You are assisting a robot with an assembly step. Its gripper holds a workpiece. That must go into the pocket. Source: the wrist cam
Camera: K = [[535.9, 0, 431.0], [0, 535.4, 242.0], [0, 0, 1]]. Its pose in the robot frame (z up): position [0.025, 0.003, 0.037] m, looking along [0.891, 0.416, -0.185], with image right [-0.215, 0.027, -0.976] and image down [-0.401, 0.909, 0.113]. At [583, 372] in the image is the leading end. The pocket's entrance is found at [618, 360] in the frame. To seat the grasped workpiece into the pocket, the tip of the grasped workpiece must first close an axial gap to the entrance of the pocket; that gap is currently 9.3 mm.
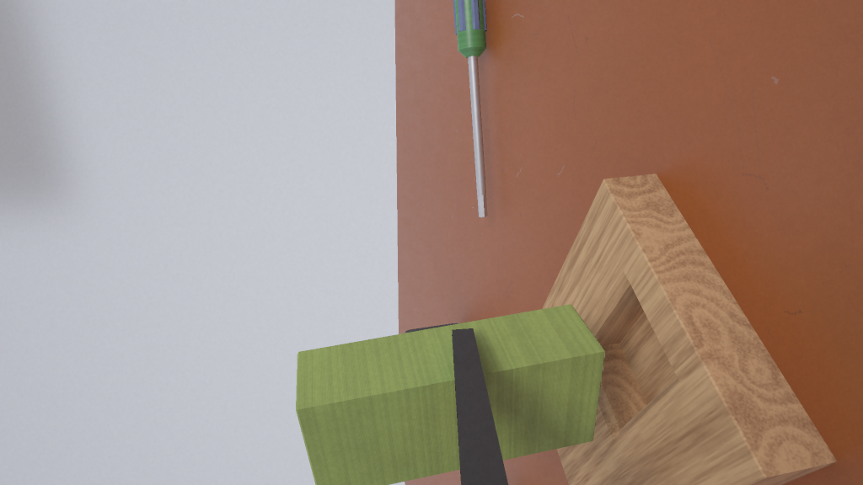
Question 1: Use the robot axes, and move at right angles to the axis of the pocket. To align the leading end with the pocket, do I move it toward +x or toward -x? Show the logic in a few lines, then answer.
Move toward the bottom of the picture ≈ -1.2 mm, along [-0.66, 0.75, 0.00]
Move away from the viewer ≈ 0.5 mm, along [0.75, 0.66, 0.00]
x: -1.2 × -0.66 + 0.5 × 0.75 = 1.2 mm
Answer: +x
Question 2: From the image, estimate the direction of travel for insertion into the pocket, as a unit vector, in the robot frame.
[0.00, 0.00, -1.00]
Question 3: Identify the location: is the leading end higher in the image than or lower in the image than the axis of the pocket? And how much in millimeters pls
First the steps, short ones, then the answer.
Leading end at [583, 372], pocket at [618, 360]
Gap along the axis ≈ 9.3 mm
Pushed straight in, it lands at [620, 365]
Its miss has a component of 5.3 px toward the bottom of the picture
Scale that way ≈ 4.49 px/mm
Offset = 5.3 / 4.49 = 1.2 mm
Answer: lower, 1.2 mm
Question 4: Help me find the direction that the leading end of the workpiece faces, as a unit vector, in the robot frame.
[-0.03, -0.05, -1.00]
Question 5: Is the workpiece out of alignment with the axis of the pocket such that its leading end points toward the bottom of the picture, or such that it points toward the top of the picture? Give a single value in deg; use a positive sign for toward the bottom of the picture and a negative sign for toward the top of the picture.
-1
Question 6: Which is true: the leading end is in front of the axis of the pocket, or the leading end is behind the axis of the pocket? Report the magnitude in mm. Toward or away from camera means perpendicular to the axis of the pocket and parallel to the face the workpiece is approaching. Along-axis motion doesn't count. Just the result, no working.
in front, 0.5 mm
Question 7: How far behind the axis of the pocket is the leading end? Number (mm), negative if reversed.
-0.5
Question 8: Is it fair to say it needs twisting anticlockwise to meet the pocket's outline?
No
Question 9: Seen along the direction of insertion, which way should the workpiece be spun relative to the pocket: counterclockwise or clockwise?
It should be spun clockwise.
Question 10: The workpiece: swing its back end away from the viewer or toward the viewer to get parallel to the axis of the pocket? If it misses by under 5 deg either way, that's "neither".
neither
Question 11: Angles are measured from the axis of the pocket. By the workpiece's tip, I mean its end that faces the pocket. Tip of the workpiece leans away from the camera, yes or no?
No
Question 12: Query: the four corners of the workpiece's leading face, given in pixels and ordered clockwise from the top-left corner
[572, 303], [606, 351], [594, 440], [564, 389]
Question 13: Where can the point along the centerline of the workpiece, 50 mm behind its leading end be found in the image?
[364, 414]
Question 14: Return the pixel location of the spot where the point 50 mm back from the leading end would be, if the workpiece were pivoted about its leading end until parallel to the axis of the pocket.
[363, 409]
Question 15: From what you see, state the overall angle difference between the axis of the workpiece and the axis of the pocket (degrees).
3 deg
